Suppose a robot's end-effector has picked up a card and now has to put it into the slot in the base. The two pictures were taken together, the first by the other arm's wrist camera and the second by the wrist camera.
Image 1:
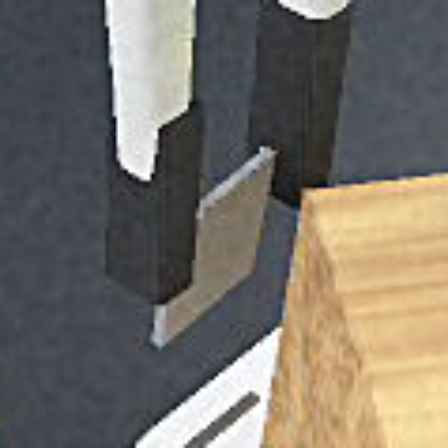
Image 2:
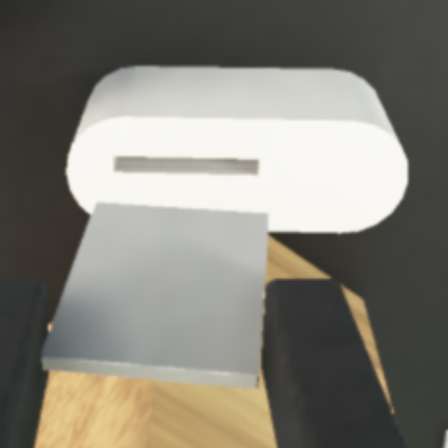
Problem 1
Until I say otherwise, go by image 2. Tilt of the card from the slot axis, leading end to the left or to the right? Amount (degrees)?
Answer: 4° right
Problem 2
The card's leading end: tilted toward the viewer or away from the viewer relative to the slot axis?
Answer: toward
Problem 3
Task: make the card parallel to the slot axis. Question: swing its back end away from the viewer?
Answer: no
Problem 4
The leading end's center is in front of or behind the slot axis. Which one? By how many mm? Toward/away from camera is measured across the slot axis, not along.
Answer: 6.2 mm in front
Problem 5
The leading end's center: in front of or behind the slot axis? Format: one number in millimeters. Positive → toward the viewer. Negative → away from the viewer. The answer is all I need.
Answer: 6.2
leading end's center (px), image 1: [202, 306]
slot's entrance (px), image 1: [214, 429]
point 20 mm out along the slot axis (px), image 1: [223, 360]
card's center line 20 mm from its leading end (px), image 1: [214, 236]
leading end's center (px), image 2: [181, 212]
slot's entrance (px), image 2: [186, 165]
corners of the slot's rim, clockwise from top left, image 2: [112, 155], [260, 158], [259, 175], [113, 172]
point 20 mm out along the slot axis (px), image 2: [182, 220]
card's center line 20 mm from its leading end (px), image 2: [162, 304]
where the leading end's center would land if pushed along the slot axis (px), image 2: [187, 131]
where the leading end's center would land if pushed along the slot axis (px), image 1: [190, 411]
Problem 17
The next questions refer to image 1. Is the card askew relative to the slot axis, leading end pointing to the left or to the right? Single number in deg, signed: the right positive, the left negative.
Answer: -2
